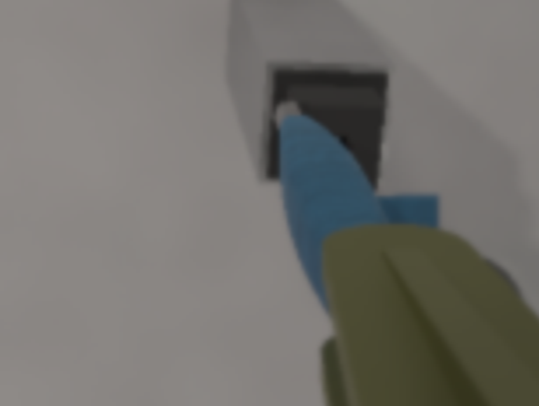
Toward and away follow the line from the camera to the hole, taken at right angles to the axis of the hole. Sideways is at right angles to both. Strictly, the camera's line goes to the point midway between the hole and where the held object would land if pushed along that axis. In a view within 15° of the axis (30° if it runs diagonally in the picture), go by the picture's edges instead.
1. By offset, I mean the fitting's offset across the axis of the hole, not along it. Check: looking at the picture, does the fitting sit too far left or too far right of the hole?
Too far left

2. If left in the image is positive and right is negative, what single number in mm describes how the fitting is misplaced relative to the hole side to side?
+3.9 mm

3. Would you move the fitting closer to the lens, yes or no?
No
